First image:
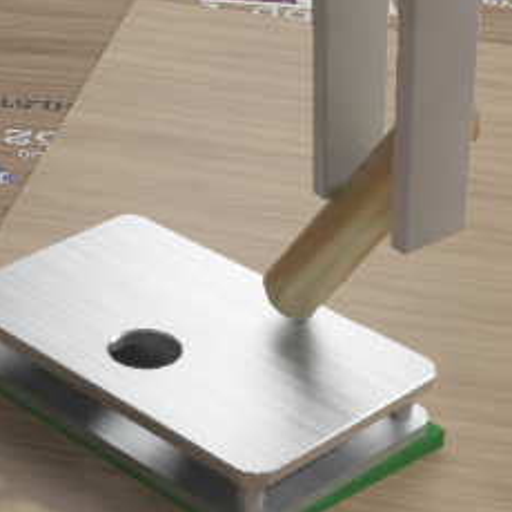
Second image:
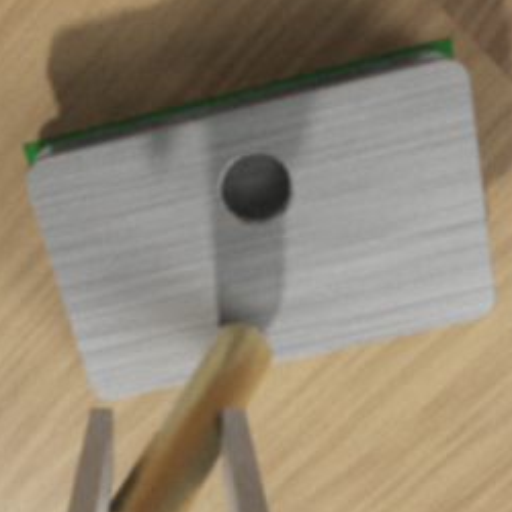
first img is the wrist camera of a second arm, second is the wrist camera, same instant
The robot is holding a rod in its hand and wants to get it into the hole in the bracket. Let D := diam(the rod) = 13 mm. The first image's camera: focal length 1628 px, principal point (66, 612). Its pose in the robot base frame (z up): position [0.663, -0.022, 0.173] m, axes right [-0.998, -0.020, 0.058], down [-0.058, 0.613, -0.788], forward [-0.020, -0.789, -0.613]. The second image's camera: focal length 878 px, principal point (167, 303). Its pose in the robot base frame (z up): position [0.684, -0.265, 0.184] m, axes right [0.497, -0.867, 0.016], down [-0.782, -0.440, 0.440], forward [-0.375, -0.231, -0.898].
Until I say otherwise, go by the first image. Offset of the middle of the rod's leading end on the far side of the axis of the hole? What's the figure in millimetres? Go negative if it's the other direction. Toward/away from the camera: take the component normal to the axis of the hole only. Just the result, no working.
17.7
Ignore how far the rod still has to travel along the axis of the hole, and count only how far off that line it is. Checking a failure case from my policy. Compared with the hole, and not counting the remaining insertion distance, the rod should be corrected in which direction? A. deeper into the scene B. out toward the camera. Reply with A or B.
B
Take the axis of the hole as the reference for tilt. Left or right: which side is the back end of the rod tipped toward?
Right
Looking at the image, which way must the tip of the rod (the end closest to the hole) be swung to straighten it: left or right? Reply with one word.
right
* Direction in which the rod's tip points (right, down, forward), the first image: [-0.47, 0.49, 0.73]
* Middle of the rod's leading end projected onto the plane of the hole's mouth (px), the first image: (282, 311)
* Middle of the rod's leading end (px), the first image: (283, 300)
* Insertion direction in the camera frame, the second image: [0.00, -0.37, 0.93]
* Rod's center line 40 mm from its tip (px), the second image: (166, 480)
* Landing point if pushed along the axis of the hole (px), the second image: (246, 336)
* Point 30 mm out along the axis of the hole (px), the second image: (272, 234)
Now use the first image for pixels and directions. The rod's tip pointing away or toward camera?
away
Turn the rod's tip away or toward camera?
toward
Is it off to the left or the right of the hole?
right
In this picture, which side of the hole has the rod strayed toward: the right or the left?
It has strayed toward the right.
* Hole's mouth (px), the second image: (256, 189)
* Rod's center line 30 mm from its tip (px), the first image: (373, 201)
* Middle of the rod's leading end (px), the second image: (247, 341)
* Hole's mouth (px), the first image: (144, 348)
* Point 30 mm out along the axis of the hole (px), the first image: (150, 210)
